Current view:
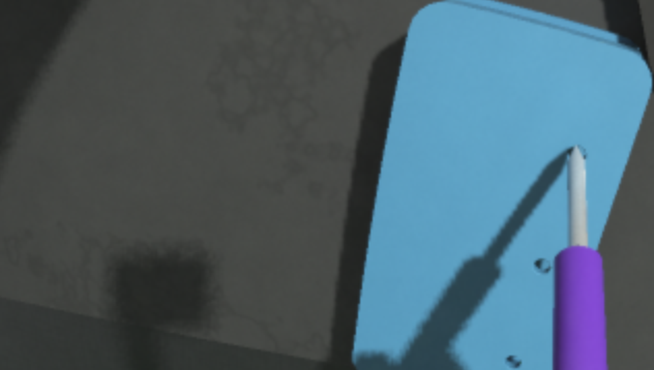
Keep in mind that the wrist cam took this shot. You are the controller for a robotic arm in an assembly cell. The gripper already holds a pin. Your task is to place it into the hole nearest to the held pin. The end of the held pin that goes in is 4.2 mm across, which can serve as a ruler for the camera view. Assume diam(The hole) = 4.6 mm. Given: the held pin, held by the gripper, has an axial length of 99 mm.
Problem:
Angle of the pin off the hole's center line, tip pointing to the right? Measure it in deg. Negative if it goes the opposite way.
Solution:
-4
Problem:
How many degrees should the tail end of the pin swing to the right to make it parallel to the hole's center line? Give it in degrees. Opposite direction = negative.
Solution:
-4
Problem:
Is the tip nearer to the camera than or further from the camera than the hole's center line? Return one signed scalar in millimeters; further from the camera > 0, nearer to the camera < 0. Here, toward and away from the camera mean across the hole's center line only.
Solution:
-3.1
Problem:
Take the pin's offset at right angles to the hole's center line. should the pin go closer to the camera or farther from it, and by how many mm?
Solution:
farther from the camera, 3.1 mm
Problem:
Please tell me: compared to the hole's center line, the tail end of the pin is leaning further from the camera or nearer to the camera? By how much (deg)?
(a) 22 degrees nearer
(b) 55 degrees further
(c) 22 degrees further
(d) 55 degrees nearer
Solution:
c
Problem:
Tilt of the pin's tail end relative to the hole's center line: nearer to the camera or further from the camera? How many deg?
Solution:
22 degrees further
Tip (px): (575, 146)
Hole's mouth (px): (576, 155)
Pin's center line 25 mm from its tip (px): (577, 215)
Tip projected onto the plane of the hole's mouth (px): (576, 143)
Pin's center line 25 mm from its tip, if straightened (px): (572, 178)
